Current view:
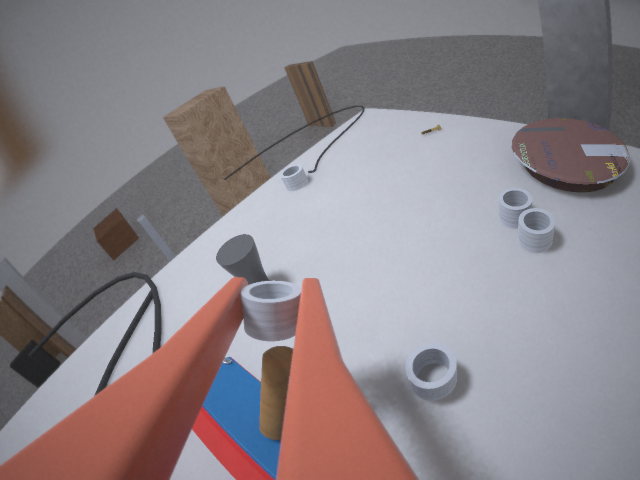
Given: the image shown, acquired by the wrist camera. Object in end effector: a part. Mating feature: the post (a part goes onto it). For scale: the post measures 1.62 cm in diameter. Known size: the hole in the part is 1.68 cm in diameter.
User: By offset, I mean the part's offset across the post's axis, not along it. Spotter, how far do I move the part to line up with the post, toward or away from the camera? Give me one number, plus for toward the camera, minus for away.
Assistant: +3.6 mm
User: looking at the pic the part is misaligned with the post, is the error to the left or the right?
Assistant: to the left
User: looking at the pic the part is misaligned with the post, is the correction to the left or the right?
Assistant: to the right
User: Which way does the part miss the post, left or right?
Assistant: left
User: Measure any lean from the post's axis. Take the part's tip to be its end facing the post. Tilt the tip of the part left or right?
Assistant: Left
